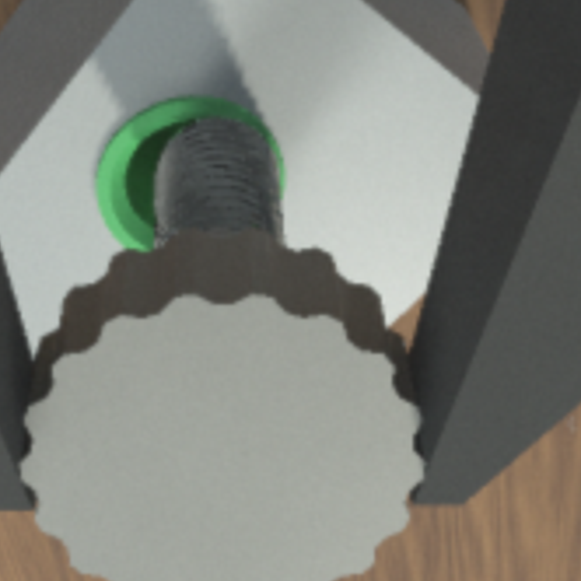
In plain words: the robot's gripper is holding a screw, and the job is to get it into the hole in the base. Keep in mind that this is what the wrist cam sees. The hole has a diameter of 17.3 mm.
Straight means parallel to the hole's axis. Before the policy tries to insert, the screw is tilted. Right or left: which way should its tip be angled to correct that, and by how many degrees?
Left, 5 degrees

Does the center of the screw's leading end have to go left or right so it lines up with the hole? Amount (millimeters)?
left, 3.8 mm

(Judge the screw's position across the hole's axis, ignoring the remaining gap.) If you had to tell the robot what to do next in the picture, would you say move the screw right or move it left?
I'd say move it left.

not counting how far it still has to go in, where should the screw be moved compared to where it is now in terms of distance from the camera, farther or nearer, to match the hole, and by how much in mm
farther, 2.1 mm

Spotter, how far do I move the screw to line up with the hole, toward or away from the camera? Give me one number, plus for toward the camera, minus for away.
-2.1 mm

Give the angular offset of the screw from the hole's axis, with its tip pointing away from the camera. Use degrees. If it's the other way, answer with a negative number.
6

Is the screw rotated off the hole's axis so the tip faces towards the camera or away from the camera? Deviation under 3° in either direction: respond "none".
away
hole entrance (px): (191, 188)
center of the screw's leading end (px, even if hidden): (218, 173)
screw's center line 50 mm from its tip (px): (221, 393)
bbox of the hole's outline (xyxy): [125, 127, 256, 244]
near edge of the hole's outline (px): (179, 129)
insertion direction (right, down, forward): [-0.10, -0.72, 0.68]
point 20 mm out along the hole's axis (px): (207, 277)
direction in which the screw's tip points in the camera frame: [0.01, -0.66, 0.75]
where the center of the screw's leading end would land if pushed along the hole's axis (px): (217, 168)
